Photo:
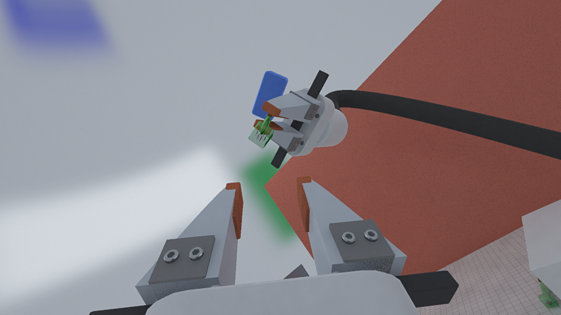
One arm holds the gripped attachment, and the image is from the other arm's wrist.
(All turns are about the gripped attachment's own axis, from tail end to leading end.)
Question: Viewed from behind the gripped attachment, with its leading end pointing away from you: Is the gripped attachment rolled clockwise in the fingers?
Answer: no
